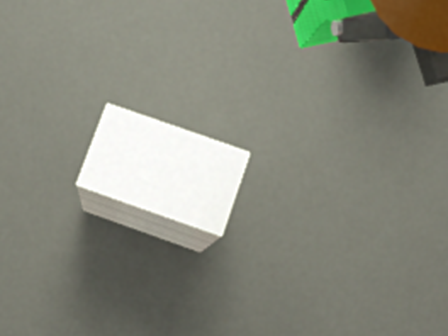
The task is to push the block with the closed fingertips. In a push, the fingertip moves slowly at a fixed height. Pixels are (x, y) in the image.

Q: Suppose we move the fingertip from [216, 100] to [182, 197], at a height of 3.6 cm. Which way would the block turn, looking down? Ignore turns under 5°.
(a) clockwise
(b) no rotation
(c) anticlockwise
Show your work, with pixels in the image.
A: In the image, it goes mostly down.
The center of mass is at [157, 184].
The push's line passes right of the center of mass.
Pushing down, right of the center of mass, turns it clockwise.
Answer: a
